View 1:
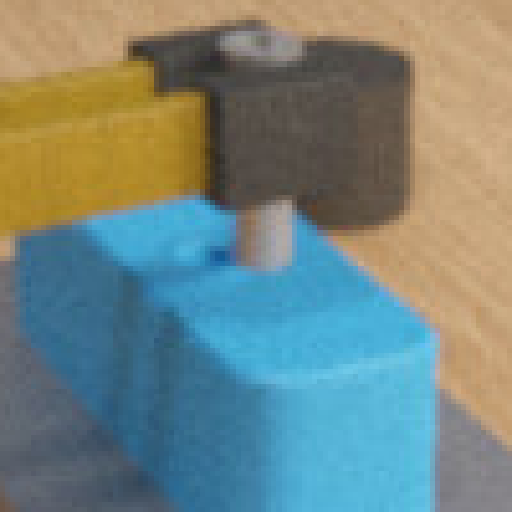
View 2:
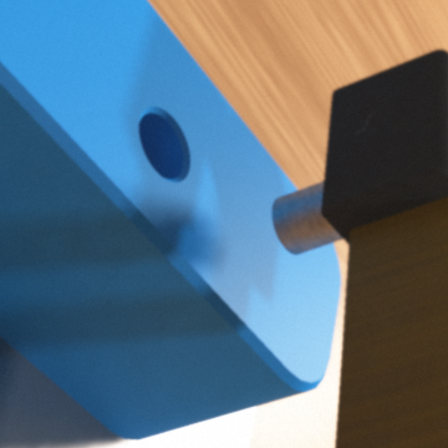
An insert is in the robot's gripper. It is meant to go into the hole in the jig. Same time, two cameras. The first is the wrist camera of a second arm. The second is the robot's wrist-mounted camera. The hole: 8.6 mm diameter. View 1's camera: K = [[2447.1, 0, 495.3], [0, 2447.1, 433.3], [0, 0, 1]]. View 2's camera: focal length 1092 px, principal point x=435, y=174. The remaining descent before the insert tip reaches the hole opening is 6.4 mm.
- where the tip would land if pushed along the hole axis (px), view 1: x=262, y=302

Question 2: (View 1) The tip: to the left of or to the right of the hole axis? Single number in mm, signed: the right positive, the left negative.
7
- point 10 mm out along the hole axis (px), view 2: x=233, y=117
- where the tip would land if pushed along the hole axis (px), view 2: x=247, y=240
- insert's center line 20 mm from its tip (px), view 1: x=261, y=118
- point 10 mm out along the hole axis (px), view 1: x=208, y=188
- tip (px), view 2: x=288, y=225
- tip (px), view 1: x=262, y=259
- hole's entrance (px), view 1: x=209, y=254

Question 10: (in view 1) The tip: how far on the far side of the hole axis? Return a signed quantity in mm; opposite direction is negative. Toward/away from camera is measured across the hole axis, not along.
-17
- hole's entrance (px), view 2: x=165, y=144
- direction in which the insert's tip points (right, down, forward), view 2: [-0.89, 0.31, 0.34]

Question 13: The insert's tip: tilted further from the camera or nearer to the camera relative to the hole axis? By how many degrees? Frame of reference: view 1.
0 degrees

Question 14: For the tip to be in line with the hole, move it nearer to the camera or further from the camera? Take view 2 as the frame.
nearer
